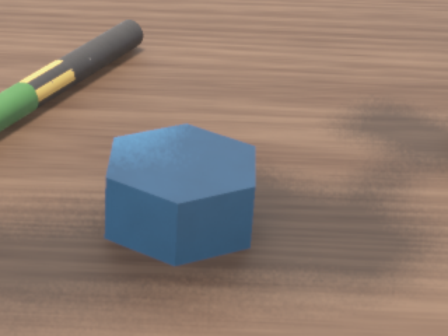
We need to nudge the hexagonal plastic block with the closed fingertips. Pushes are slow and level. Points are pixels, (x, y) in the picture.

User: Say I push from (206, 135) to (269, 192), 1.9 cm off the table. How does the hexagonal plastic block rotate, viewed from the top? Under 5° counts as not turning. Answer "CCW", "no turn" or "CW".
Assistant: CW
